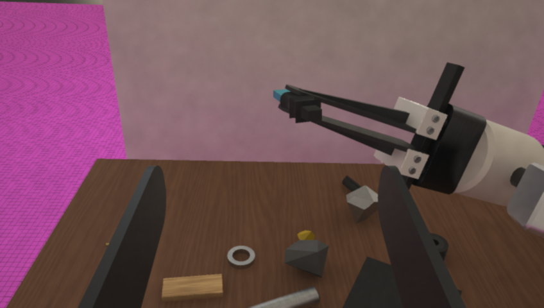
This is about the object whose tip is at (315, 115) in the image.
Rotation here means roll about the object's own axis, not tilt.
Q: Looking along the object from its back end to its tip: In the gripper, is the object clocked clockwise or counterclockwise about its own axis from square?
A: clockwise

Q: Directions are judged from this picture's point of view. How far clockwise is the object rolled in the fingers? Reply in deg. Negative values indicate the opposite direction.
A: -22
